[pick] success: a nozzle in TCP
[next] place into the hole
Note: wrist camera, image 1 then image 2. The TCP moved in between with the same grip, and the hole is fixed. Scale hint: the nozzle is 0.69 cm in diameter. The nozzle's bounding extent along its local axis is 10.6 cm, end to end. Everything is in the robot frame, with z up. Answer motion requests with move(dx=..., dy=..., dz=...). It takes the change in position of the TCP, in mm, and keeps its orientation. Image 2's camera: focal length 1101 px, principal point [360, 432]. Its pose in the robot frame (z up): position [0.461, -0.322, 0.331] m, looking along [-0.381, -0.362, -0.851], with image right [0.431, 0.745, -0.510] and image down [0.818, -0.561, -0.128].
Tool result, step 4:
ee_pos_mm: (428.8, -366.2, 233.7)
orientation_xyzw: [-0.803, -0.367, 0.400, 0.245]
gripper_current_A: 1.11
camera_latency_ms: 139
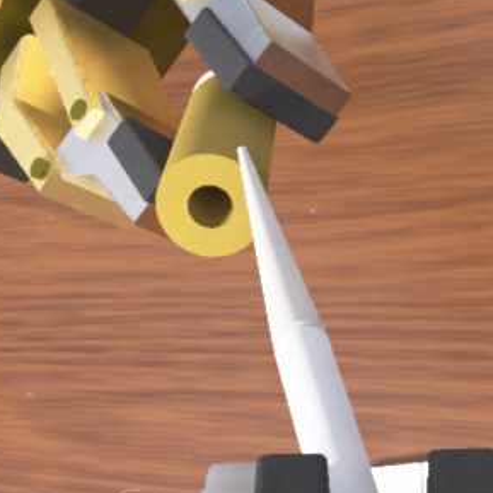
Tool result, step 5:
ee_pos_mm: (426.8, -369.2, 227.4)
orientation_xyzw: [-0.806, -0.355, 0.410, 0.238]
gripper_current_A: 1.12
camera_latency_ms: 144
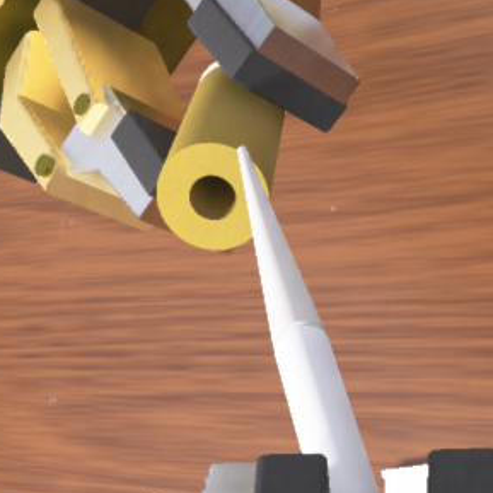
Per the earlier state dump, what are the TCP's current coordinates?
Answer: (426.8, -369.2, 227.4)
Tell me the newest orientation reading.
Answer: [-0.806, -0.355, 0.410, 0.238]
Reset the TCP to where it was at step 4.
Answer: move(dx=2.0, dy=3.0, dz=6.3)
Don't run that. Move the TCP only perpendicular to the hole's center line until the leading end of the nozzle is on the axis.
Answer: move(dx=1.8, dy=-9.8, dz=-2.1)
